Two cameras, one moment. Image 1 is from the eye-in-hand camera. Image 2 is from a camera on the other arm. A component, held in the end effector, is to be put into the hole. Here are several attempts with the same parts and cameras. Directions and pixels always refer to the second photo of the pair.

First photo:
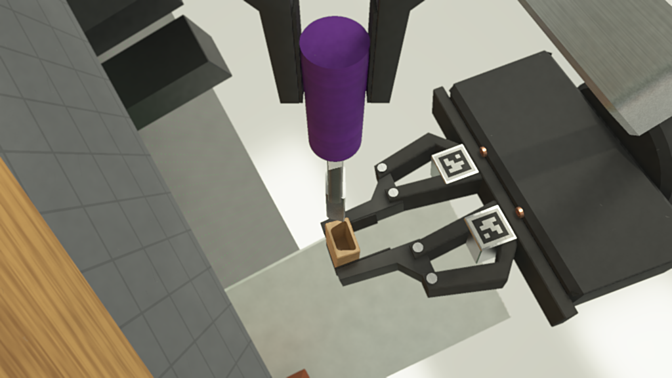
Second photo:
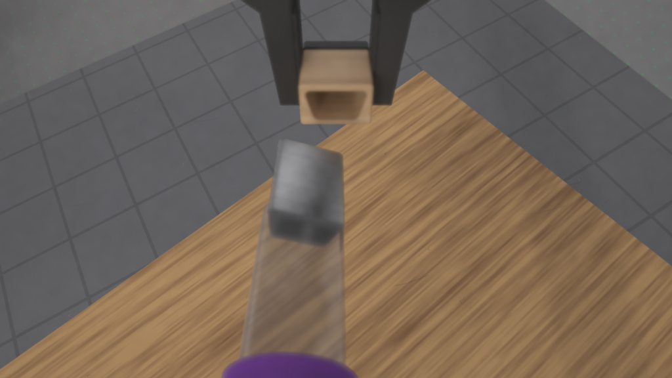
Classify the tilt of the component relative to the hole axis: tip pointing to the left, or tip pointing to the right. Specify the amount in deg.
0°
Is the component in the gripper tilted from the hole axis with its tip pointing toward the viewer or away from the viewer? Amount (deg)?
0°
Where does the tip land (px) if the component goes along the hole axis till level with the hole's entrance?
(311, 110)
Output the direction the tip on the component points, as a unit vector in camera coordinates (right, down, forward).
[0.00, -0.69, 0.73]

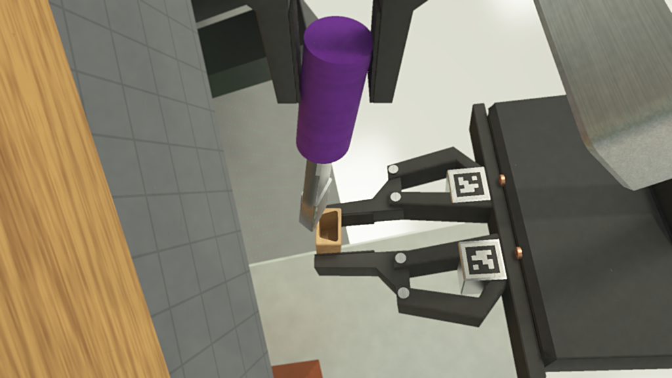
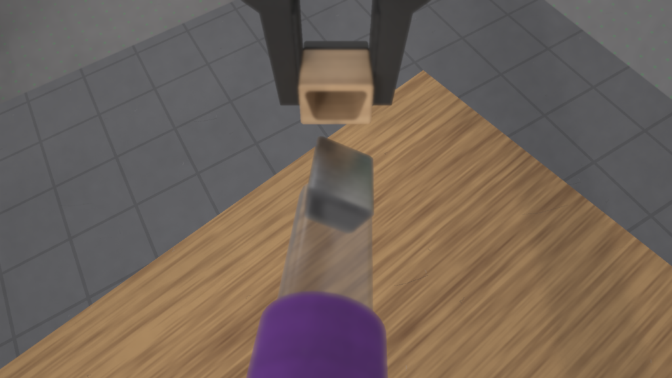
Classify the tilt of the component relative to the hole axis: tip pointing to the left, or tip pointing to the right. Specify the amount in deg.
3° right
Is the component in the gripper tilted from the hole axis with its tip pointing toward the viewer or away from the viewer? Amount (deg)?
7° away
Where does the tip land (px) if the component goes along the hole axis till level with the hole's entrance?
(340, 128)
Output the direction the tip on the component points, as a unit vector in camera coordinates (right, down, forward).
[0.06, -0.59, 0.81]
